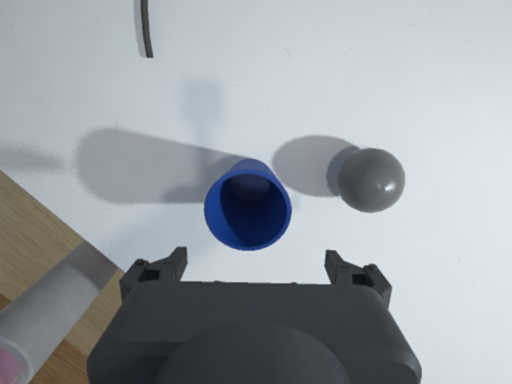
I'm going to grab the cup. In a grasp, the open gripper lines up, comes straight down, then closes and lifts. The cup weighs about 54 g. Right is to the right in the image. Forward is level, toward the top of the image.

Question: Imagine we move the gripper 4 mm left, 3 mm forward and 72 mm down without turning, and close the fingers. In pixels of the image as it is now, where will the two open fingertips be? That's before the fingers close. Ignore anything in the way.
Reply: [202, 208] and [303, 210]

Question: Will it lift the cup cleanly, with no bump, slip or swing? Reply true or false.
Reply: true

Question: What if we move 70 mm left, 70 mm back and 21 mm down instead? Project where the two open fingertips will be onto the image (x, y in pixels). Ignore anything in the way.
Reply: [106, 323] and [218, 325]

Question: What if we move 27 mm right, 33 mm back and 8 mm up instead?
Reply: [230, 309] and [367, 312]

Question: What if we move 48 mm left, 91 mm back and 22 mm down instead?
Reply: [140, 344] and [248, 347]

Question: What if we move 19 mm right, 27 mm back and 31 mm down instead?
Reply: [224, 266] and [339, 268]

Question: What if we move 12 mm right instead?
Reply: [207, 255] and [344, 258]

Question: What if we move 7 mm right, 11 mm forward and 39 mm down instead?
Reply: [208, 214] and [324, 216]

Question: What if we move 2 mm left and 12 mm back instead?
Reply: [185, 272] and [319, 275]

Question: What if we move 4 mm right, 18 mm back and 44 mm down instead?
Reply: [206, 246] and [316, 249]
